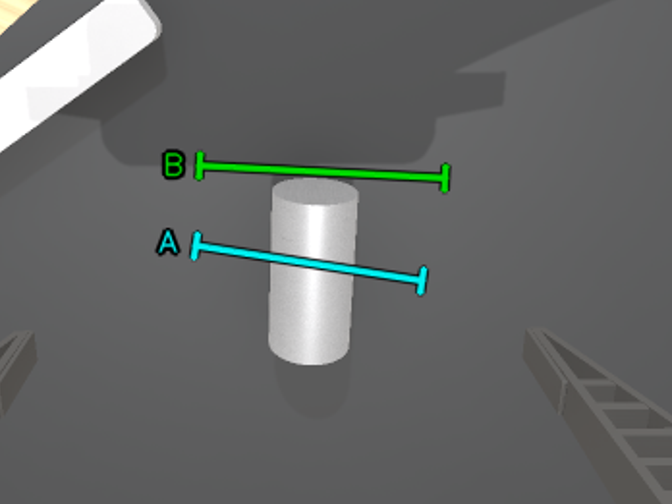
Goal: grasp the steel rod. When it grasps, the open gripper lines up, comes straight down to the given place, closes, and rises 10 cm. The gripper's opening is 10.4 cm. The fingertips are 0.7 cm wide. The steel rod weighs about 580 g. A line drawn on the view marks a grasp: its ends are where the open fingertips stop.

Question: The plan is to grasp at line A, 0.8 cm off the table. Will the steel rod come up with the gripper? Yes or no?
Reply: Yes
